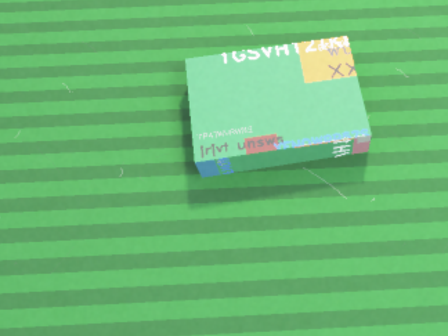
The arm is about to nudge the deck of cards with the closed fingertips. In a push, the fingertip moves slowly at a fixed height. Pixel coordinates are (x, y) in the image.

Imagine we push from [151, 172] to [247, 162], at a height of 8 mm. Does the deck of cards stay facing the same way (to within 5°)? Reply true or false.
false
